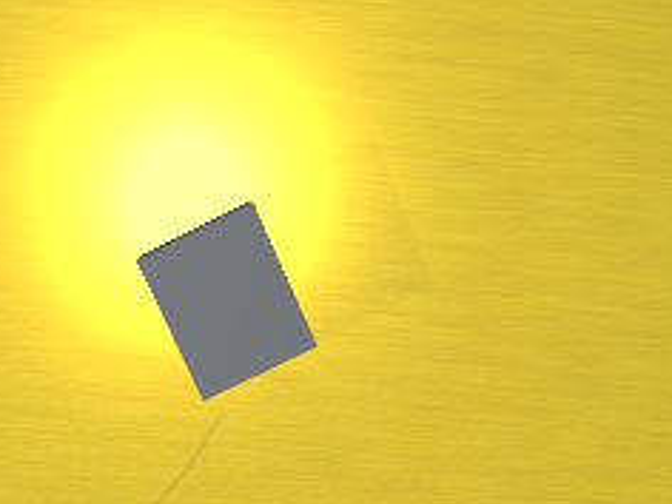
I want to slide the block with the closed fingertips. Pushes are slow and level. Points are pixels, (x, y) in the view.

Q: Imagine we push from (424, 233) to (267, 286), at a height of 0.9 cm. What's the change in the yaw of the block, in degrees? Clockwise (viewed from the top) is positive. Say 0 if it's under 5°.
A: 0
